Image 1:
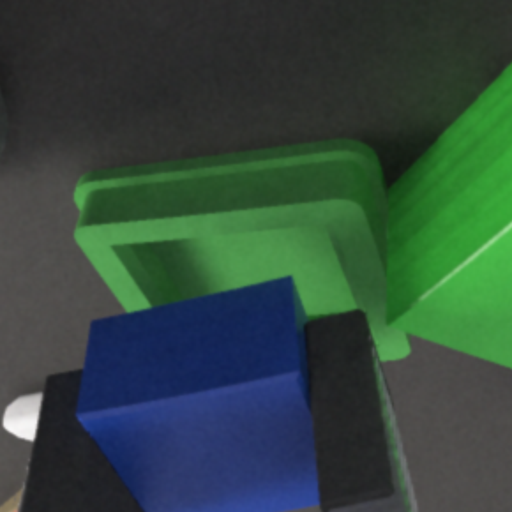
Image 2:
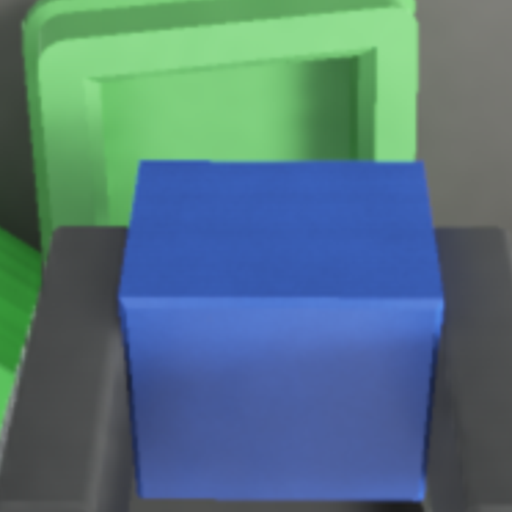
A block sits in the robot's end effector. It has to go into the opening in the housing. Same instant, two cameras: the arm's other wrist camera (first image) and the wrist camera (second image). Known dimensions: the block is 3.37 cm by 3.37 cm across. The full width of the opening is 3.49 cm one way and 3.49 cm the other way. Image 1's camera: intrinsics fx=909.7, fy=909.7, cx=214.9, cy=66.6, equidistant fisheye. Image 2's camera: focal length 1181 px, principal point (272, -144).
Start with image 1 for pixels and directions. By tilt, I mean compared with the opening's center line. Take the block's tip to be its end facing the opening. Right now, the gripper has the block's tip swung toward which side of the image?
Left
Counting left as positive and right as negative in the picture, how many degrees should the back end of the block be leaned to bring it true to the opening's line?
6°
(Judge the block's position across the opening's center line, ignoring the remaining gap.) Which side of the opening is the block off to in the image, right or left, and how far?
Left, 4 mm
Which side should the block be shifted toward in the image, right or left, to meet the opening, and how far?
Right, 4 mm
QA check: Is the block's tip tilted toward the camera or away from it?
The tip is tilted 14° away from the camera.
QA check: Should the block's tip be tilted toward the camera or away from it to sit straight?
The tip should be tilted 14° toward the camera.
